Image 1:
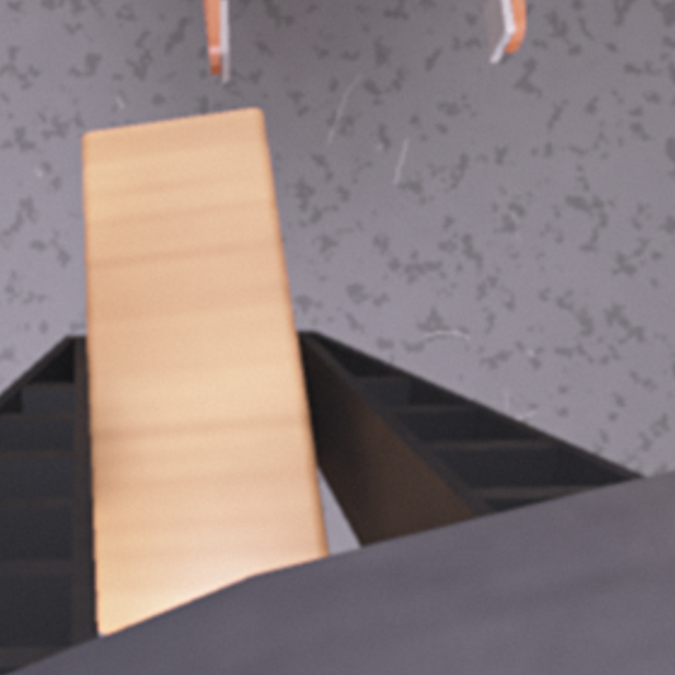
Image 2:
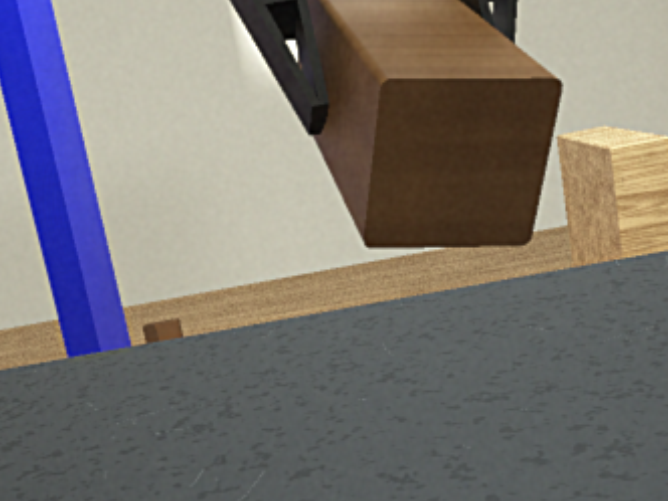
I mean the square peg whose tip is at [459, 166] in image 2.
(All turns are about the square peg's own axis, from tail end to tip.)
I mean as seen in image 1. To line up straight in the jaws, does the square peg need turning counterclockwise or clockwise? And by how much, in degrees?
11 degrees clockwise
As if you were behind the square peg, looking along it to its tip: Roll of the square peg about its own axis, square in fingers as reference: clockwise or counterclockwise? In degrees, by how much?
11 degrees counterclockwise
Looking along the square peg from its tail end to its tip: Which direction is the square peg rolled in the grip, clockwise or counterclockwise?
counterclockwise
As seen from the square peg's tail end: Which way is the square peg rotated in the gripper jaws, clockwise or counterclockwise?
counterclockwise
